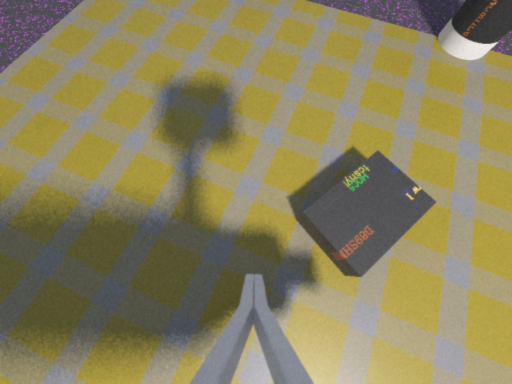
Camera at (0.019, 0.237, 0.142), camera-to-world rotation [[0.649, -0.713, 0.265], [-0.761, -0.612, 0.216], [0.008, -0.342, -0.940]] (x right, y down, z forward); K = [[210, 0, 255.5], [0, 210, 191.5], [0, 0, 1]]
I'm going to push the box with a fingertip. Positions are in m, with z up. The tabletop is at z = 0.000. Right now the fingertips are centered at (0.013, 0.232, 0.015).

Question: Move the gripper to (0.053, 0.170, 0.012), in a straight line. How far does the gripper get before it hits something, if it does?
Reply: All the way

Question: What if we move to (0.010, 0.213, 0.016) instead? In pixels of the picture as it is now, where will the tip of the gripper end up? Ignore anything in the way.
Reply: (278, 314)
